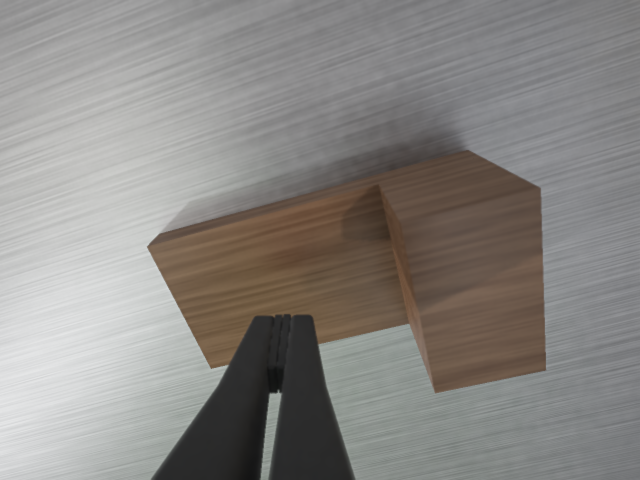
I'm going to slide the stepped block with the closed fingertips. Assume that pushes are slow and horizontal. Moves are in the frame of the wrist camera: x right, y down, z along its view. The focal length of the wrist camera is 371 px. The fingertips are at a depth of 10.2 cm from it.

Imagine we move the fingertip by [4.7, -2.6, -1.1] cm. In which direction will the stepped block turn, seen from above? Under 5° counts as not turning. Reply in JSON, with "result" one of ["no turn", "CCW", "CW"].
{"result": "CW"}

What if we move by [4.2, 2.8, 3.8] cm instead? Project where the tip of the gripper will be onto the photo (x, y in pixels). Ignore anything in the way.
[405, 377]
